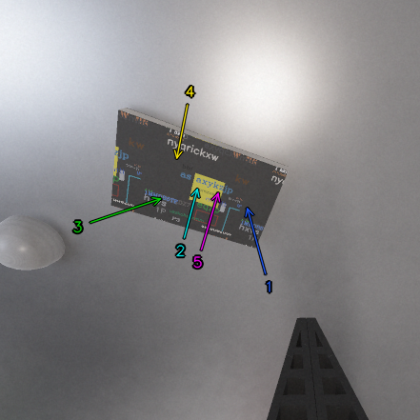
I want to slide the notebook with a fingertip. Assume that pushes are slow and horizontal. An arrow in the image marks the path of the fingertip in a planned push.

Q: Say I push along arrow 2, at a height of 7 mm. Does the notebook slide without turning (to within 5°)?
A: Yes
